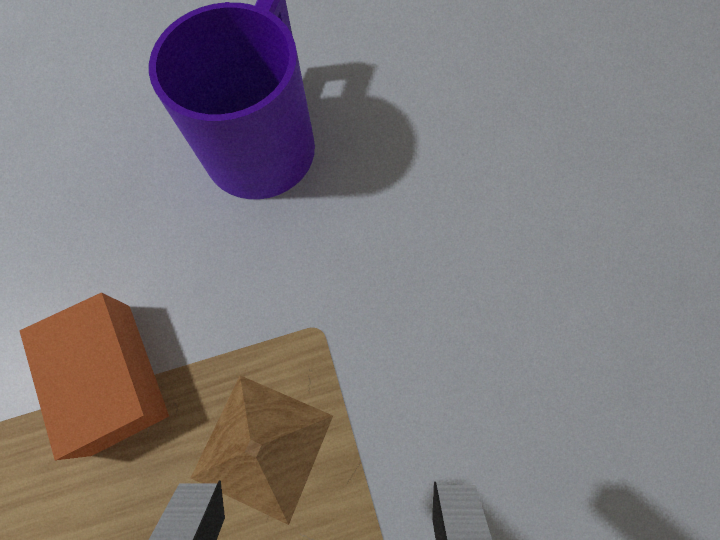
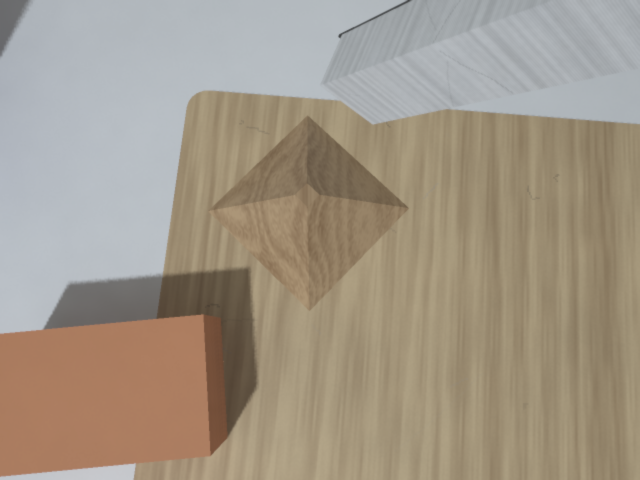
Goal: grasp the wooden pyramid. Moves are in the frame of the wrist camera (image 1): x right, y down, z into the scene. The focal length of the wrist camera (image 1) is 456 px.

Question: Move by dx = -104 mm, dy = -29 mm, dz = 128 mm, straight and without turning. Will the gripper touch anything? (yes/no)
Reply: yes

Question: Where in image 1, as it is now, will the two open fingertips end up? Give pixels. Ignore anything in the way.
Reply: (109, 337) and (216, 337)

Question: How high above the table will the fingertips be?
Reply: -11 mm

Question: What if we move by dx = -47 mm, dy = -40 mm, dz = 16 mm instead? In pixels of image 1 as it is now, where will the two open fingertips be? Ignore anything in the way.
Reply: (94, 354) and (281, 354)

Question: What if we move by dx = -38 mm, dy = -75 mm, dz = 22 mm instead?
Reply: (131, 249) and (310, 248)
